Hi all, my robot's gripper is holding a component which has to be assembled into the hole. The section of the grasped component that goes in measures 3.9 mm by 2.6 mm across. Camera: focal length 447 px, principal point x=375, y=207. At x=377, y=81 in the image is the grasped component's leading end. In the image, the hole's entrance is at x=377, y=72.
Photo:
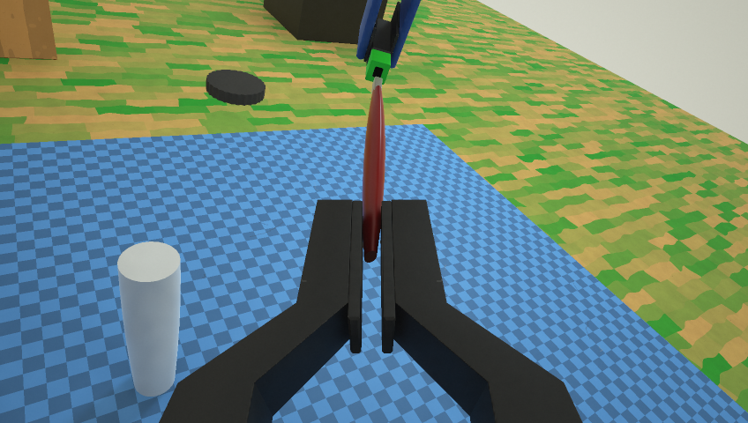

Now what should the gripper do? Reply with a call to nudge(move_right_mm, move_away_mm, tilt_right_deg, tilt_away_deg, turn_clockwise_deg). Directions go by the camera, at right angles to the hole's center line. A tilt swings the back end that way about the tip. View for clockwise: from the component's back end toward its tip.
nudge(0.0, 0.1, 0, 0, -1)

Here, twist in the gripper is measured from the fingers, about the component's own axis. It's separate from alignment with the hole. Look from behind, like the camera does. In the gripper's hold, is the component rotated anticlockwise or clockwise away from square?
It's rotated clockwise by 16 degrees.

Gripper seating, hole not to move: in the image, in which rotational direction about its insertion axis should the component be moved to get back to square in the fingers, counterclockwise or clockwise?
Counterclockwise

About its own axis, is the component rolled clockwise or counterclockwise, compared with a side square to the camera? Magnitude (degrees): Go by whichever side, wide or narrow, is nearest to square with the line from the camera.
clockwise, 15 degrees

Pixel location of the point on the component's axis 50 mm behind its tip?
x=373, y=190

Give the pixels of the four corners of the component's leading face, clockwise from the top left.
x=375, y=75, x=382, y=77, x=379, y=87, x=371, y=85

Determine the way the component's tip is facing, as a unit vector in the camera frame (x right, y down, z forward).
[0.02, -0.77, 0.64]

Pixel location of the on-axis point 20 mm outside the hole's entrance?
x=375, y=108

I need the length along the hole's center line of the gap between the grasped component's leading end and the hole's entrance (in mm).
6 mm

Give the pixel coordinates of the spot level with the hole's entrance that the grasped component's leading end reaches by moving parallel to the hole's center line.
x=377, y=72

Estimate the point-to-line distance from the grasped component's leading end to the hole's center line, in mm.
0 mm

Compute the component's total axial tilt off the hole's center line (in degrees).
1 degree
